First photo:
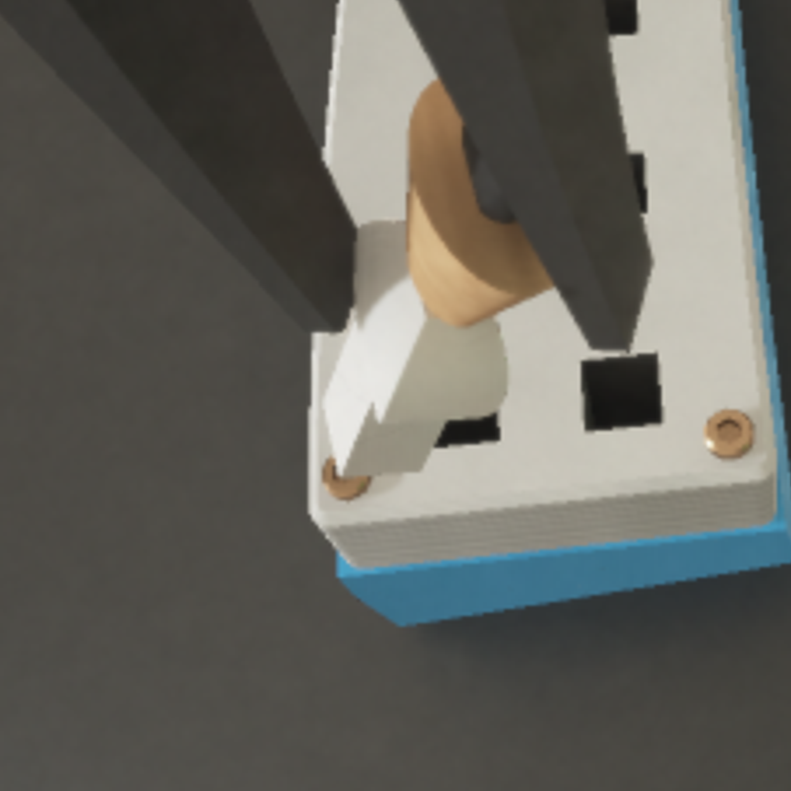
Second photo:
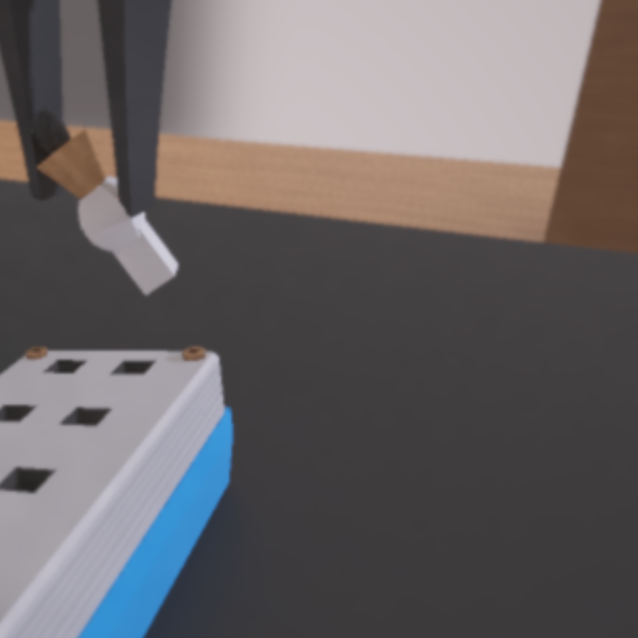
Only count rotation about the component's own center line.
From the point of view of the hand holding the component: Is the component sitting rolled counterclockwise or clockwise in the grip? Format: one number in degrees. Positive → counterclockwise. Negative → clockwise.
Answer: +35
